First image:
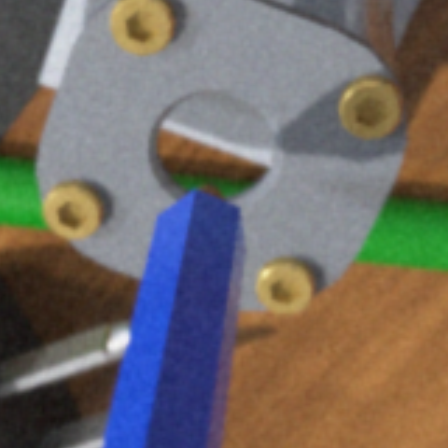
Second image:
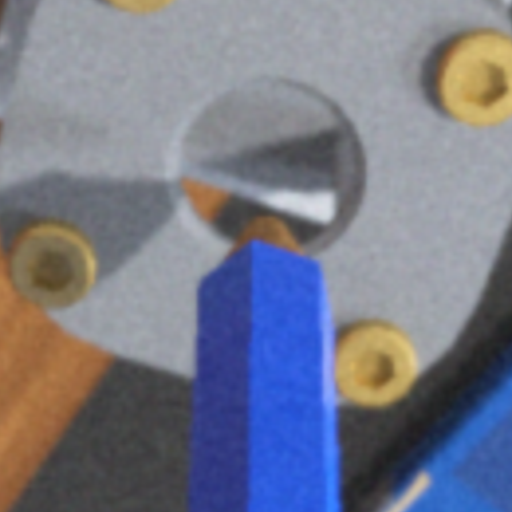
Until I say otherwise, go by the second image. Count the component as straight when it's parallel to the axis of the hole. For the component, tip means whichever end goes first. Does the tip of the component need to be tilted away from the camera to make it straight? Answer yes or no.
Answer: yes
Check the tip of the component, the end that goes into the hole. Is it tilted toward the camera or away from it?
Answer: Toward the camera
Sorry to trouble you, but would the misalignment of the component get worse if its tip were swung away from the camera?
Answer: No
